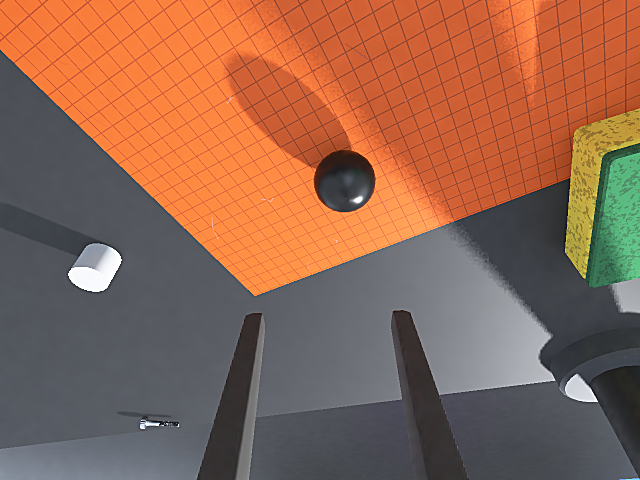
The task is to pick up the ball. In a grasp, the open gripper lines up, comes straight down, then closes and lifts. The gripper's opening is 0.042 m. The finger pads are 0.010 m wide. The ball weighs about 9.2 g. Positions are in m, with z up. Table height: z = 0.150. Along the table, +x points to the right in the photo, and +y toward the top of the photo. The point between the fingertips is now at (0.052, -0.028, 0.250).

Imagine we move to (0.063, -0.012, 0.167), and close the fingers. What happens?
A finger catches its edge, and pushes it aside.
